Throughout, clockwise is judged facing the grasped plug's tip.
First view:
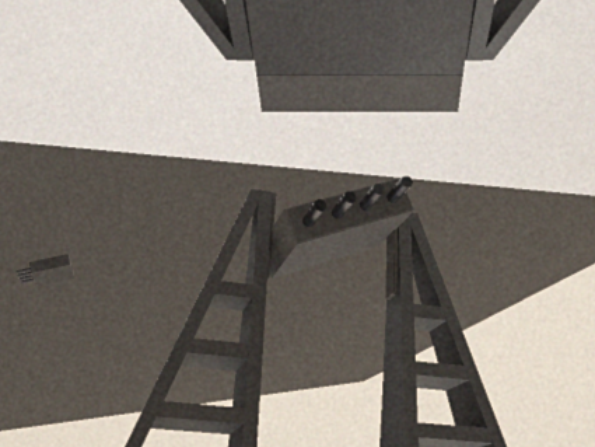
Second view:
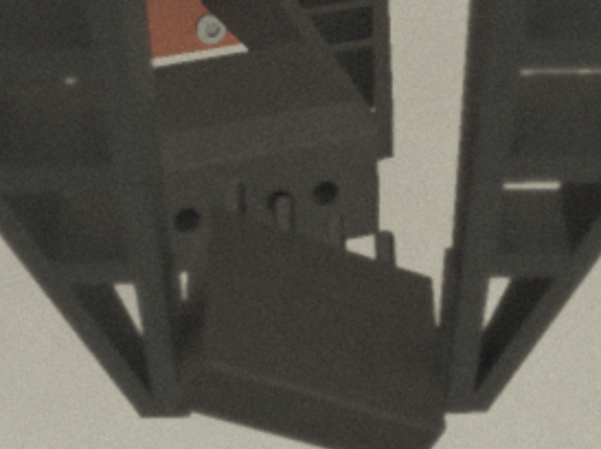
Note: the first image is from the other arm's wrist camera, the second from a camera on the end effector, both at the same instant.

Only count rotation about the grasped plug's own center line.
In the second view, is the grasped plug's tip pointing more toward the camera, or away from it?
away

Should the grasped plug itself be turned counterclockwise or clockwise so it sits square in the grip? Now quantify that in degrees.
24° clockwise
